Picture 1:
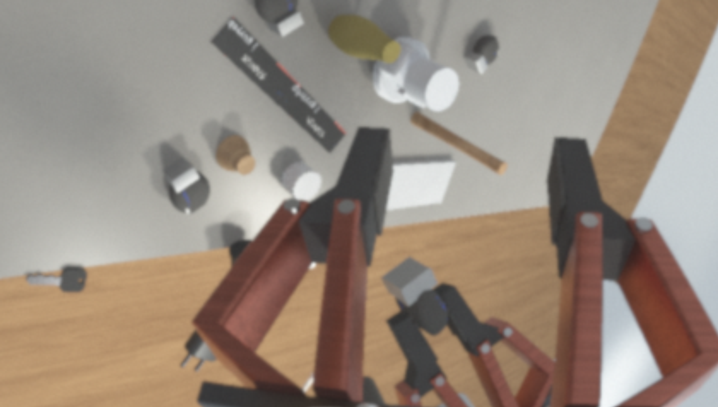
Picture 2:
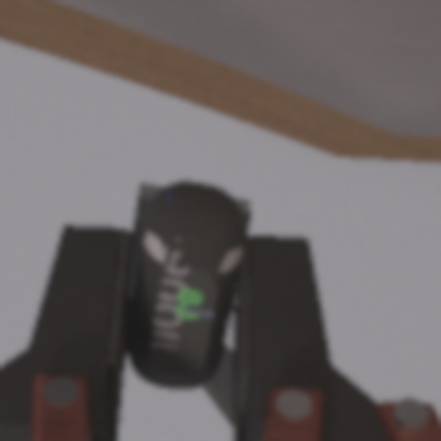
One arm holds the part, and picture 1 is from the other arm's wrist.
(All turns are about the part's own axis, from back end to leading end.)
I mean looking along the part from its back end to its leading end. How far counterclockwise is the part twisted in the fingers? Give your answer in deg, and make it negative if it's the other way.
-6
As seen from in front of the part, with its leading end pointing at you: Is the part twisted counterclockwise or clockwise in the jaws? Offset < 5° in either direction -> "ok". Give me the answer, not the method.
counterclockwise
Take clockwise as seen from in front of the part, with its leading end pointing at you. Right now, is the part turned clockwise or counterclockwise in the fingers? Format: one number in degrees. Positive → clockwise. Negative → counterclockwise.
-6
